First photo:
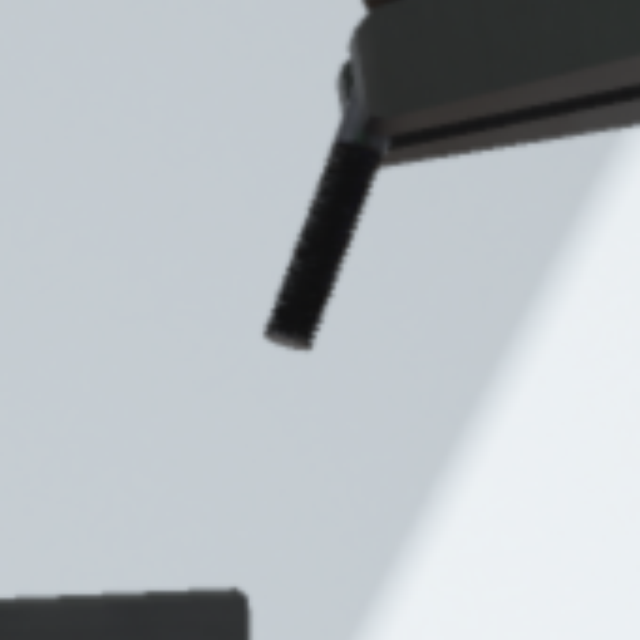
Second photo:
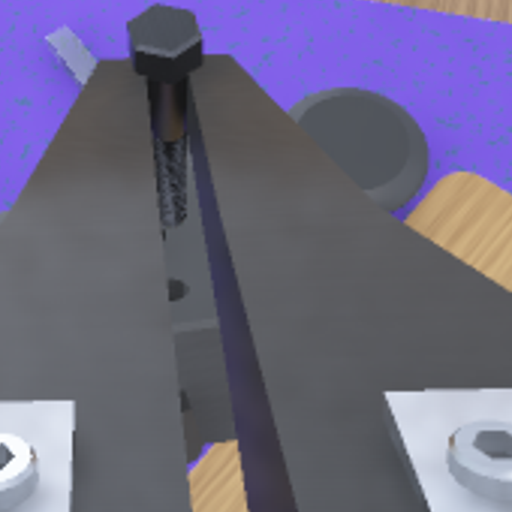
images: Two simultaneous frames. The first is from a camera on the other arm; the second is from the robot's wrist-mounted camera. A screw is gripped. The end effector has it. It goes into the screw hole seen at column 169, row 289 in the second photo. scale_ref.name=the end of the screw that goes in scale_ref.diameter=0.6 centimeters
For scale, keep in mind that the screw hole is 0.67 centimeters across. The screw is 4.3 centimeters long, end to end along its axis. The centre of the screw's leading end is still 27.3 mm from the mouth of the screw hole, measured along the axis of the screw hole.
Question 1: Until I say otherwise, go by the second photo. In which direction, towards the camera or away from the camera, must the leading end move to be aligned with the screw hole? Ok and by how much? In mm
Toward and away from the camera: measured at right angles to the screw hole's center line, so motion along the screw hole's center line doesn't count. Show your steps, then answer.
The second photo: leading end at (168,214), screw hole at (169,289)
The first photo: leading end at (286,342), screw hole at (138,593)
Let g be the gap along the axis, d the offset away from the second photo's camera, and s the offset to the right in the second photo
s ≈ 0.2 mm
In the second photo it looks 11.9 mm out along the axis: 0.81 g + 0.59 d = 11.9
In the first photo it looks 17.4 mm across the axis (right is positive): -1.0 d + 0.04 s = 17.4
Solving: g = 27.4 mm, d = -17.4 mm
Final answer: away, 17.4 mm
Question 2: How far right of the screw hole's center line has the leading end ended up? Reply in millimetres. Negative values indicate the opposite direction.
0.2
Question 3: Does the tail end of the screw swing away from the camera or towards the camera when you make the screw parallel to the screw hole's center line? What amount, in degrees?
away, 22°
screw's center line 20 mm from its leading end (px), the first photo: (351,167)
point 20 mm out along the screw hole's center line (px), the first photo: (132,418)
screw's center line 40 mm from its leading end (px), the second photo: (164,41)
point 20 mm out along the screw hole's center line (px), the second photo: (166,196)
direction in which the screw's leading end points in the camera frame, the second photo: [0.08, 0.70, 0.71]
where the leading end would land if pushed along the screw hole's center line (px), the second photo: (173,351)
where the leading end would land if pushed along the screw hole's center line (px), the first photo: (293,585)
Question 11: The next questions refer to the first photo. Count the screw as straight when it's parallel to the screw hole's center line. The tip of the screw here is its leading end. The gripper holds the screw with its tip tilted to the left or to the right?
The tip is tilted to the left.
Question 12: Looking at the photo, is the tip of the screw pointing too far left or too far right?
It's pointing too far left.
